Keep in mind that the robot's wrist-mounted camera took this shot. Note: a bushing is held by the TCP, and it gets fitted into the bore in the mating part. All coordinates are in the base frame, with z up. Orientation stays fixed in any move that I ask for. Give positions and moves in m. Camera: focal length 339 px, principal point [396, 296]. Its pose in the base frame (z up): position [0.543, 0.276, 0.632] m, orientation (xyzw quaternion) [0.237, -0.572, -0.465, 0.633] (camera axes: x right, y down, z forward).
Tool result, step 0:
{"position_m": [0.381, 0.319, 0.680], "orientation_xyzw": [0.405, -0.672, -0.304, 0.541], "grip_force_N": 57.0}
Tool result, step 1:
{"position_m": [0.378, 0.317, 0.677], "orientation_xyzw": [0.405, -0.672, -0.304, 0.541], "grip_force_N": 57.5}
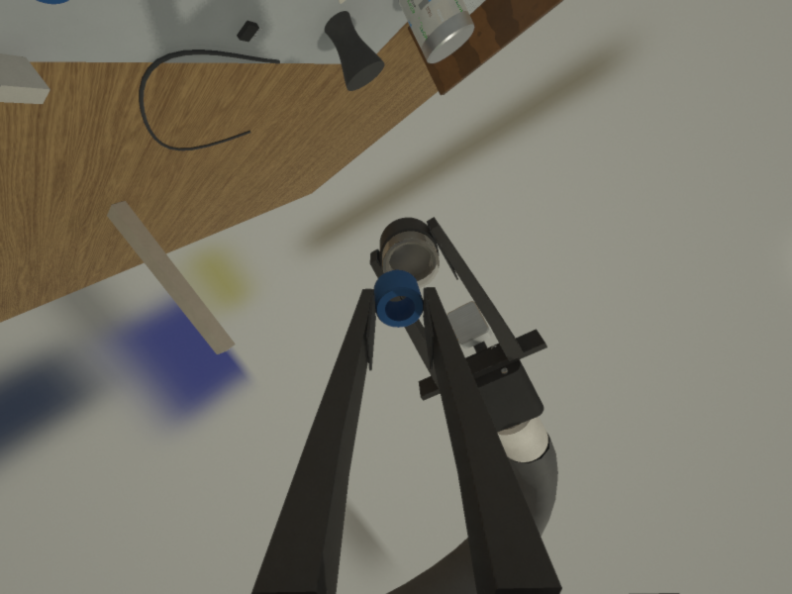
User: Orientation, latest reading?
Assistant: [0.405, -0.672, -0.304, 0.541]
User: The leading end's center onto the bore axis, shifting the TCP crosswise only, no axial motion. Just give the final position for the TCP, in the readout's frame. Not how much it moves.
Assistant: [0.378, 0.306, 0.677]
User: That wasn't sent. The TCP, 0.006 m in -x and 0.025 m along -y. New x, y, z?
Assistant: [0.372, 0.292, 0.677]
